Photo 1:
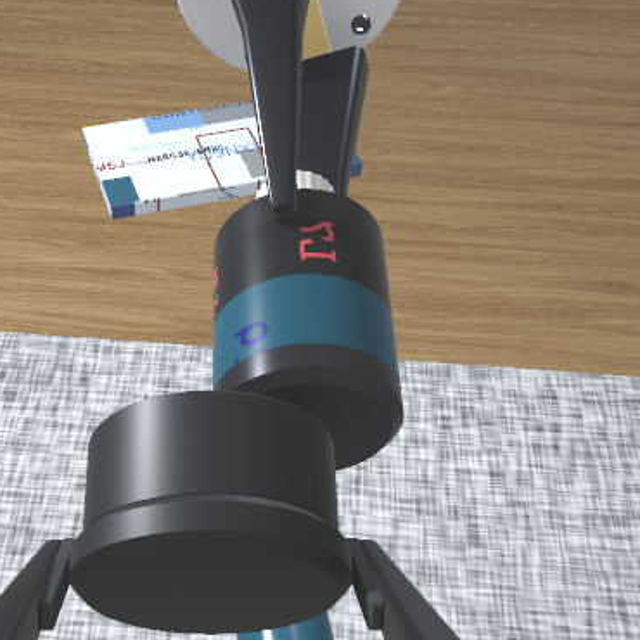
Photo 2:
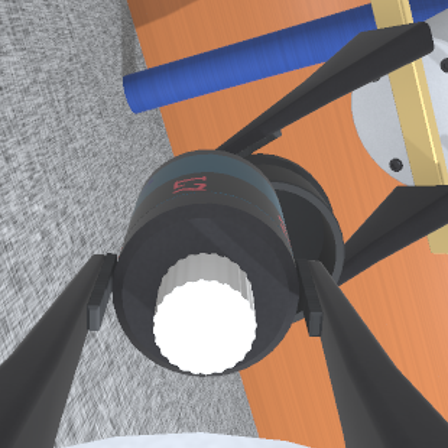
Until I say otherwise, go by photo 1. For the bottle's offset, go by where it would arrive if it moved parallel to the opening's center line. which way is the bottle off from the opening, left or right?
right
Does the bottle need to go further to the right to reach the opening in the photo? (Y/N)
N
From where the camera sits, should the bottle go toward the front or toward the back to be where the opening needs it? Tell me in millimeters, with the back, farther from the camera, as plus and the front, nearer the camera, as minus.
-12 mm
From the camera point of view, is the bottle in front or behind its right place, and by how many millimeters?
Behind, 12 mm
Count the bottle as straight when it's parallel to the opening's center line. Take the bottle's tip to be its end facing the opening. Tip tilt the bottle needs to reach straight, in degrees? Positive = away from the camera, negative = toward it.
+4°
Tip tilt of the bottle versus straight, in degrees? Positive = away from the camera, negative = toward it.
-4°
